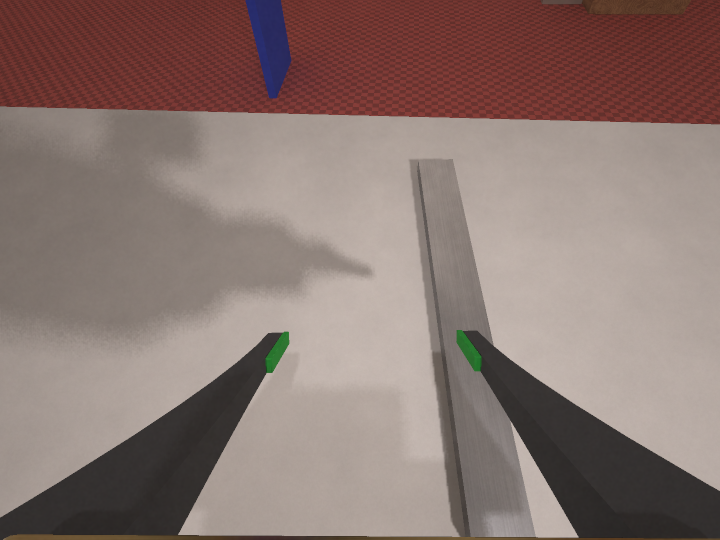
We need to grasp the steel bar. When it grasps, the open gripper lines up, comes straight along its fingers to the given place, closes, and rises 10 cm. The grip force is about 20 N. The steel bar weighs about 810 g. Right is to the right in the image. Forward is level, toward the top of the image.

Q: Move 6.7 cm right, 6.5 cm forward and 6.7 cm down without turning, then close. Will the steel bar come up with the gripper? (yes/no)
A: yes
